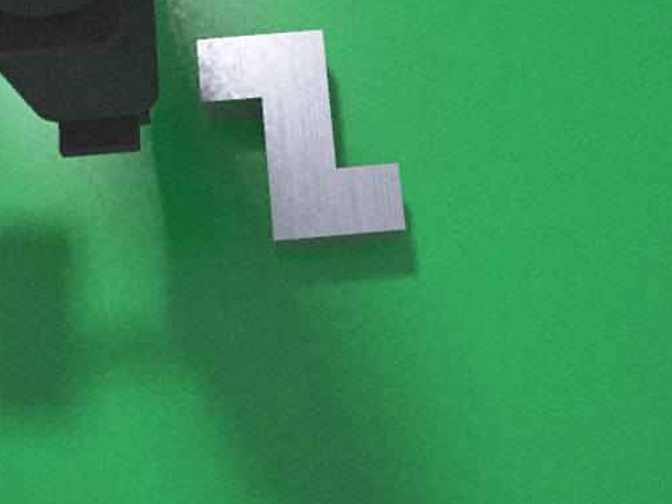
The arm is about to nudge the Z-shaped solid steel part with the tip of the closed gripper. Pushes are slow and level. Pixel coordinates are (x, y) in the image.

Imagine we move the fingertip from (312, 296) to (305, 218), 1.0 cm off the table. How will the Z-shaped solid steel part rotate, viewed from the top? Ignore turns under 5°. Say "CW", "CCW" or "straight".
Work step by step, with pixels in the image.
In the image, it goes mostly up.
The center of mass is at (298, 142).
The push's line passes through the center of mass.
Pushing up, through the center of mass, slides it with almost no turn.
Answer: straight
